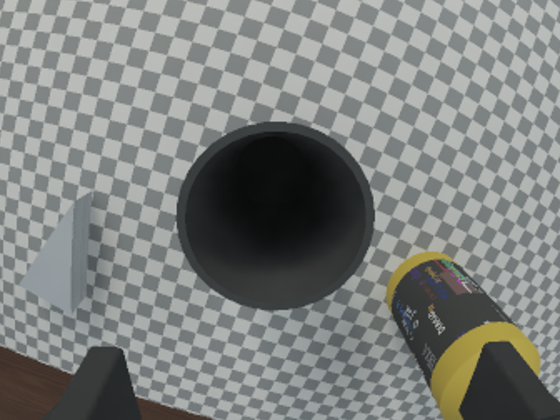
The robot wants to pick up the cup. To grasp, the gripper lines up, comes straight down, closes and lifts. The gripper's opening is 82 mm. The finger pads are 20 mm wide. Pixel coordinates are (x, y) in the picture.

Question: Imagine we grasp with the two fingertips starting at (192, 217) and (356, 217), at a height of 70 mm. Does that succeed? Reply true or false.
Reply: true
